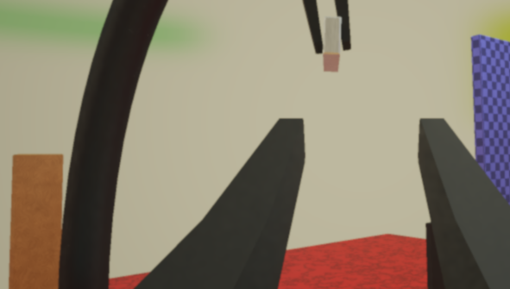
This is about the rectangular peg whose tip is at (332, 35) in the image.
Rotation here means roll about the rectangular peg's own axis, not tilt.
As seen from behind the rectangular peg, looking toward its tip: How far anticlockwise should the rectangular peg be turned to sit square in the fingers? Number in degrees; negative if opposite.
-10
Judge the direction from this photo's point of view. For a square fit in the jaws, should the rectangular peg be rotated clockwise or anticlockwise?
Anticlockwise
